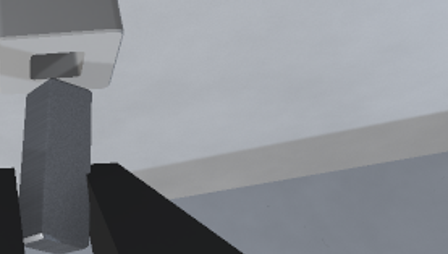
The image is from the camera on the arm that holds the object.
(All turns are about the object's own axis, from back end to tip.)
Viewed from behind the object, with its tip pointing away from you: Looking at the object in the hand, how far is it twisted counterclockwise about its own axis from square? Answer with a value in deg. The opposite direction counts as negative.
-29
